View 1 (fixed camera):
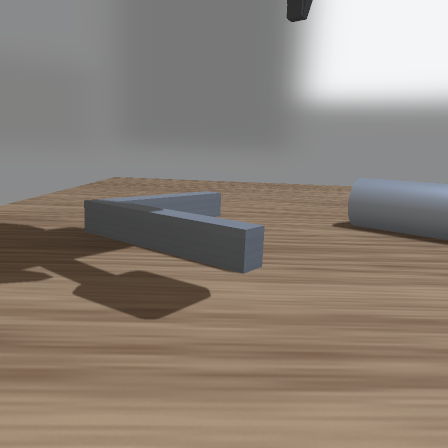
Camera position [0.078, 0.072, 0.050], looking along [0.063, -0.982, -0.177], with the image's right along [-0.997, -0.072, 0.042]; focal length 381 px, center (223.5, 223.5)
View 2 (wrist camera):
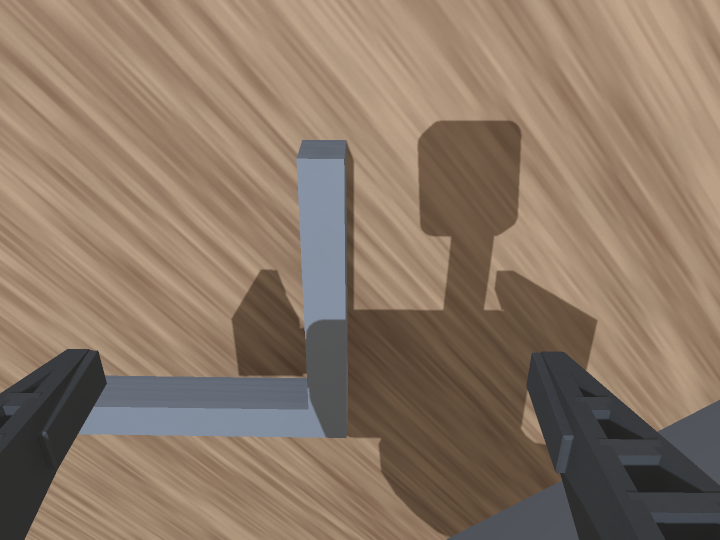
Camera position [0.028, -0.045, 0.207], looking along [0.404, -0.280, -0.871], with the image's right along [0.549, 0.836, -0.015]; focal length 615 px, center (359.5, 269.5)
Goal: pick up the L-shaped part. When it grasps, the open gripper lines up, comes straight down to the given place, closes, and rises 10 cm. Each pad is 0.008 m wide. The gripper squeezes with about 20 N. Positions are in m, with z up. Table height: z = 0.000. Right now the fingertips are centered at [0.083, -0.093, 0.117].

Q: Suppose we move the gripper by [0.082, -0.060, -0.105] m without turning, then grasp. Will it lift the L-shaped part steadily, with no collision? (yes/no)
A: no

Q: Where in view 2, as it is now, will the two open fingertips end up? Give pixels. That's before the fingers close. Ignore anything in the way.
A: [237, 401] and [426, 402]

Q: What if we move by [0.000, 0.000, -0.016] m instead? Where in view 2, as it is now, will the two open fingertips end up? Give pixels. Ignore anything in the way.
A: [131, 319] and [511, 320]

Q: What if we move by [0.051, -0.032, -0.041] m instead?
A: [200, 441] and [471, 443]

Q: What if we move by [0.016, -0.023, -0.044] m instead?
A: [146, 342] and [438, 343]

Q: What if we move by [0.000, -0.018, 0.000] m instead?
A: [38, 404] and [445, 407]

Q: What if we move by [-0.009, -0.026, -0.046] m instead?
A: [73, 273] and [380, 274]

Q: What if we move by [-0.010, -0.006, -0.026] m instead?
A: [98, 273] and [458, 274]
